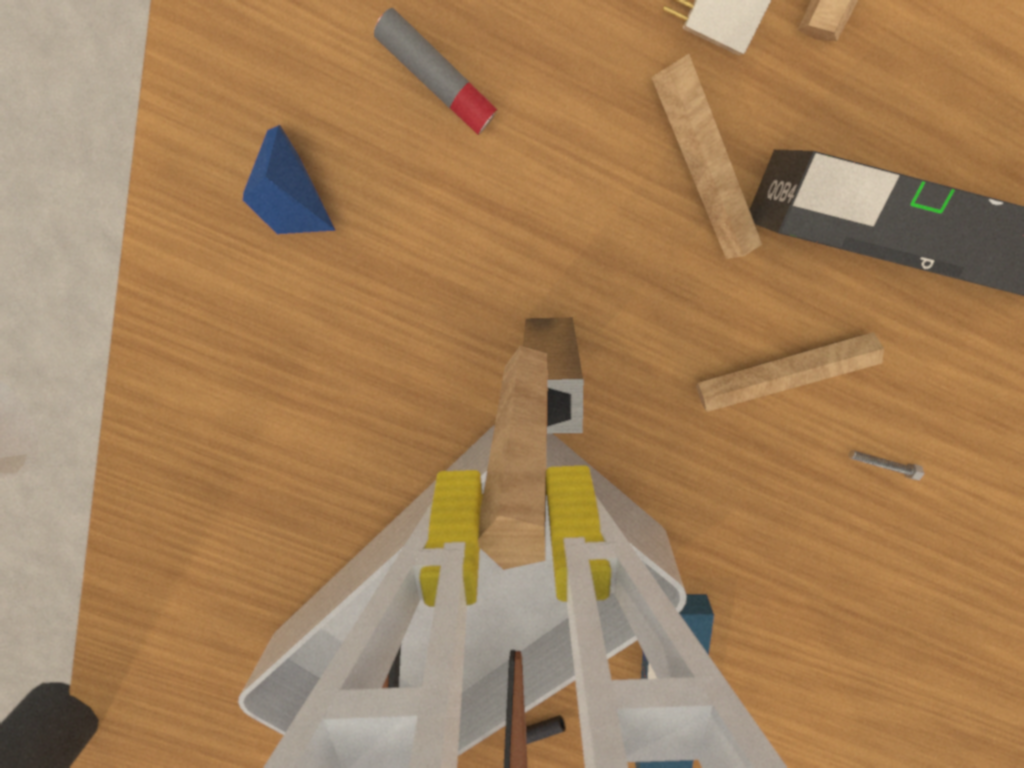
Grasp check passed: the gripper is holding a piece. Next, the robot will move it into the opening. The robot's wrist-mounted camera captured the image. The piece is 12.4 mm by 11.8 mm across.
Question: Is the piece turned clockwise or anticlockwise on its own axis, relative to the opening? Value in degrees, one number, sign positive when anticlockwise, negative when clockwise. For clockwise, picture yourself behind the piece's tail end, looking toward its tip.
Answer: 0.0

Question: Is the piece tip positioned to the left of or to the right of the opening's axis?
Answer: Left

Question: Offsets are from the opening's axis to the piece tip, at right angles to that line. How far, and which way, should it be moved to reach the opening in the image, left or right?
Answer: 7 mm right

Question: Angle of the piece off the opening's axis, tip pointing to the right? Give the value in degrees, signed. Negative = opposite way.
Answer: 0.7

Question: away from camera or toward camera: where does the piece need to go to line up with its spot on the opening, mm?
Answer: away from camera, 17 mm

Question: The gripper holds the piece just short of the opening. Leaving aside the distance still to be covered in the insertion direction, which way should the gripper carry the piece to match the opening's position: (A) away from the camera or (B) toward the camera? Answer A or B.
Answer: A

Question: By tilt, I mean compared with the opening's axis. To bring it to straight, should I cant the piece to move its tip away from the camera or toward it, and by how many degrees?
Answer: Tip away from the camera, 3.7°

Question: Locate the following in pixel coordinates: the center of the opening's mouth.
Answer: (551, 407)

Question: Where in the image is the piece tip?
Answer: (528, 366)

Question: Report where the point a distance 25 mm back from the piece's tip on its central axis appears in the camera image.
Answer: (524, 413)

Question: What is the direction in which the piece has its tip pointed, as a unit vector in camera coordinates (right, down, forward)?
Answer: [0.06, -0.47, 0.88]

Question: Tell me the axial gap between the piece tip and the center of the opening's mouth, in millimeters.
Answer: 8 mm

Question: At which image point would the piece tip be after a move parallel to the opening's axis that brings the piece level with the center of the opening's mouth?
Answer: (528, 355)

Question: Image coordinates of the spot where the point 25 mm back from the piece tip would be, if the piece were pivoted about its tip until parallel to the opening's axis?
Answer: (525, 407)
